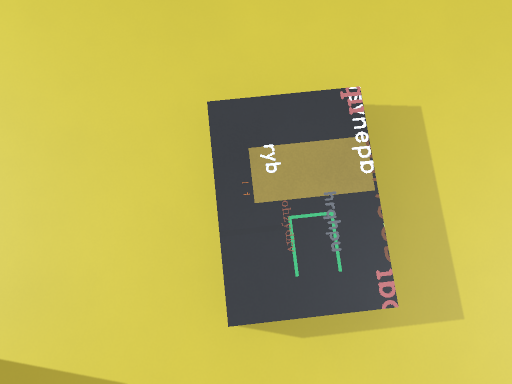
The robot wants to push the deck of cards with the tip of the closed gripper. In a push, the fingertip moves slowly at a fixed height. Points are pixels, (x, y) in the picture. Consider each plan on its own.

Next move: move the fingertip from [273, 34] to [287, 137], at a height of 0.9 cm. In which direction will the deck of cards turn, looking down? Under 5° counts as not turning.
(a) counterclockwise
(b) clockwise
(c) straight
c

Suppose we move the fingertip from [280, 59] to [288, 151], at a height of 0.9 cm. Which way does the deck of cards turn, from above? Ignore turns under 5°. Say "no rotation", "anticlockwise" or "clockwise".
no rotation

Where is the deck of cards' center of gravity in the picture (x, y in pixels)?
[296, 204]
